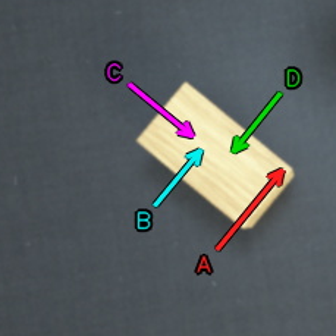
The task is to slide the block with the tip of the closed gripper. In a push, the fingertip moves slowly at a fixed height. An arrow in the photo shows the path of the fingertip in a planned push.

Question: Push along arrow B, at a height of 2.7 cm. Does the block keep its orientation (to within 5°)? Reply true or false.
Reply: false
